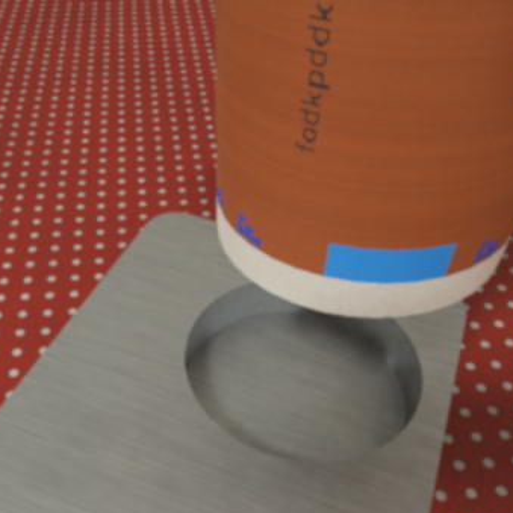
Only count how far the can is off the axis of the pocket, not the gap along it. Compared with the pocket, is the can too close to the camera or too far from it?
Too far
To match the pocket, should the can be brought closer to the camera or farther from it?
Closer
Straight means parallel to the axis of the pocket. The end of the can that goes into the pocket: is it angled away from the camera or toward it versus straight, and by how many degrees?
Toward the camera, 2°
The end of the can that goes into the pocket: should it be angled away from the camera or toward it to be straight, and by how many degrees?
Away from the camera, 2°
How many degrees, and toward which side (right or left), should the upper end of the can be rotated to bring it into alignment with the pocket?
3° to the right
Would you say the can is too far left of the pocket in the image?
No
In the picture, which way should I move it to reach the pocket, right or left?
left
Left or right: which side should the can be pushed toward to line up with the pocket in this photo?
left
